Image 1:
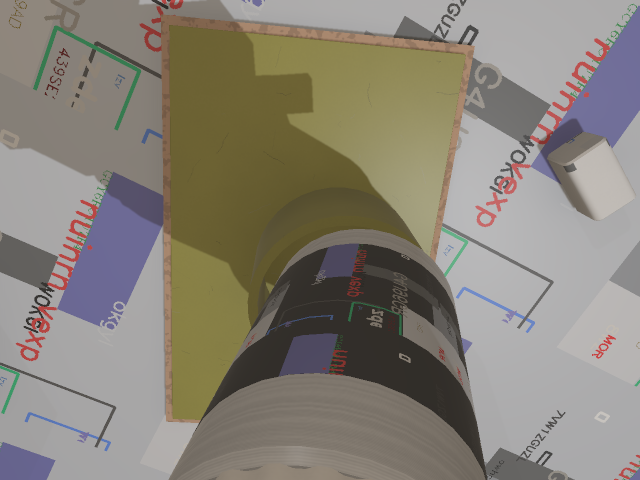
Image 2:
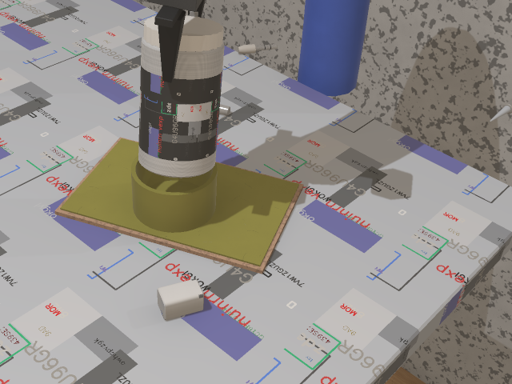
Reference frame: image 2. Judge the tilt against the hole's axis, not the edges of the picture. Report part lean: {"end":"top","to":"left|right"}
{"end":"top","to":"right"}
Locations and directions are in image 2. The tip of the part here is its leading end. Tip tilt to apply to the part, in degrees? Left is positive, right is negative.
-3°
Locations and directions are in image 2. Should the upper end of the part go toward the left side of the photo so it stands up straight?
Yes
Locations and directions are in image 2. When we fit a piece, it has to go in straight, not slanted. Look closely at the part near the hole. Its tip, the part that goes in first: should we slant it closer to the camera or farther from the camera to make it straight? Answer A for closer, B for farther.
B
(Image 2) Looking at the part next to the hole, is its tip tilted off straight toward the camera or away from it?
Its tip is tilted off toward the camera.
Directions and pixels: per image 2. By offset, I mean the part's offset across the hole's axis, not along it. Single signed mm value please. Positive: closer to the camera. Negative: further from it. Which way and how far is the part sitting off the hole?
7
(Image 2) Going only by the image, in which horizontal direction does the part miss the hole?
Rightward
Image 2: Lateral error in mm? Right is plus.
2 mm
